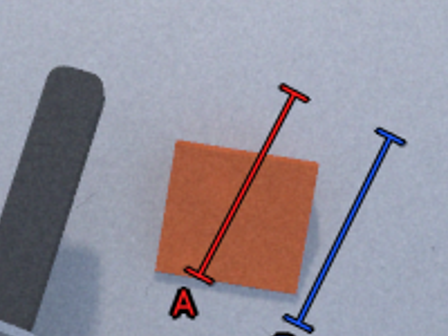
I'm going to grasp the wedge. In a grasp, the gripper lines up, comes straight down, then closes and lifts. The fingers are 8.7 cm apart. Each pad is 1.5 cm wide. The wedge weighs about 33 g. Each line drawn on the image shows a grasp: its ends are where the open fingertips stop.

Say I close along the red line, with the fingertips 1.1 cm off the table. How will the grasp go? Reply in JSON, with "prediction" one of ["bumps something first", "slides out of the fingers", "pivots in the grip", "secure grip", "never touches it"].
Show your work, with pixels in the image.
Open fingertips: (199, 275) and (294, 93)
Way in: clear.
The fingers overlap it by 1.0 cm from their tips.
They meet a corner or a slope.
That's too steep for friction to hold.
Answer: {"prediction": "slides out of the fingers"}
